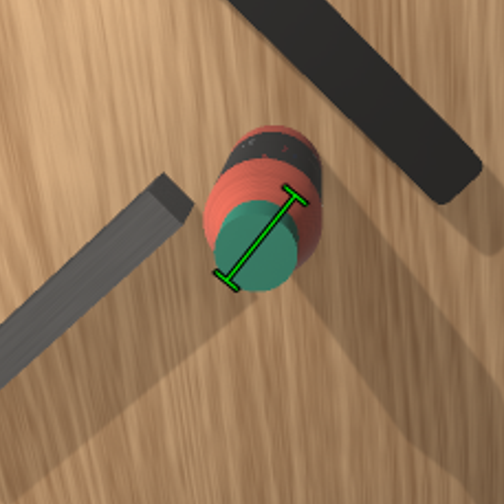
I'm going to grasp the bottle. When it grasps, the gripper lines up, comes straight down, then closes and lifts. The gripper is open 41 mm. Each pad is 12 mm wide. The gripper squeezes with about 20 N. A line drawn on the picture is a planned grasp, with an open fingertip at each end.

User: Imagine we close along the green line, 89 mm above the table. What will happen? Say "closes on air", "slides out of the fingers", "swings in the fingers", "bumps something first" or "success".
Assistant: success
